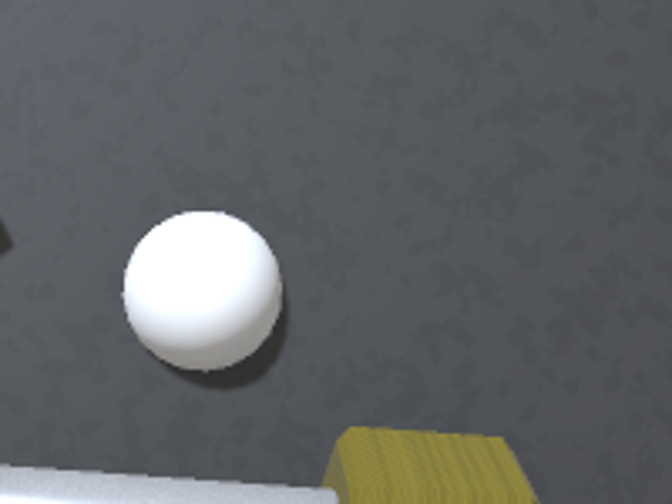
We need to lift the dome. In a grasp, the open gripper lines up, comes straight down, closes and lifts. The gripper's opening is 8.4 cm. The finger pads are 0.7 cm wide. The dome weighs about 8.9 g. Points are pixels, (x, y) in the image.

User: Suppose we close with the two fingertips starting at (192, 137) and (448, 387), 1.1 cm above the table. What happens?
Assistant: The fingers miss it, and close on air.
